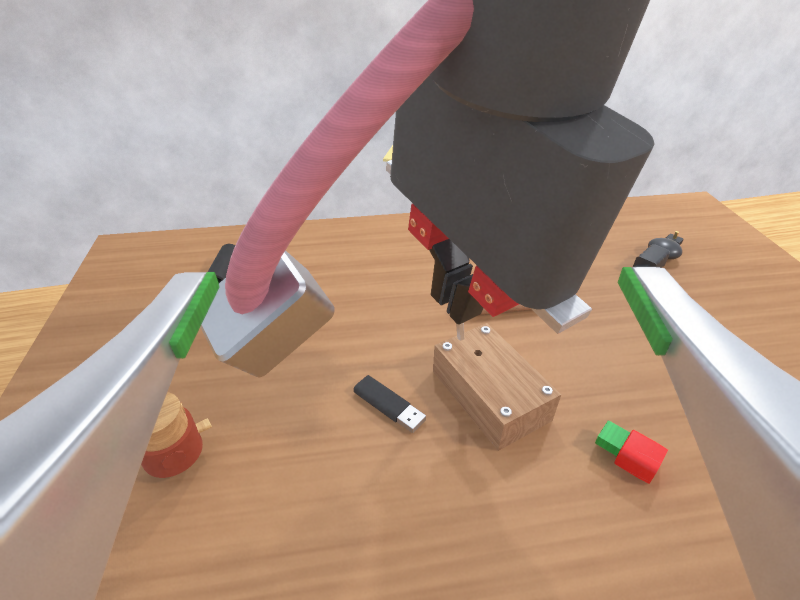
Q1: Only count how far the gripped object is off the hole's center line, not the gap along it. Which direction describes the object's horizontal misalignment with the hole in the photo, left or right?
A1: Left
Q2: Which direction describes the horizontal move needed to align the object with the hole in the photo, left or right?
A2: Right
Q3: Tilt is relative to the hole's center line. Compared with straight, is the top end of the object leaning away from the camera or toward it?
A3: Toward
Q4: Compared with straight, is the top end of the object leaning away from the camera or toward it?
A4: Toward
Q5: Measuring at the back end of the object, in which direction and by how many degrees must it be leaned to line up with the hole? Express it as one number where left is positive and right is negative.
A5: -5°
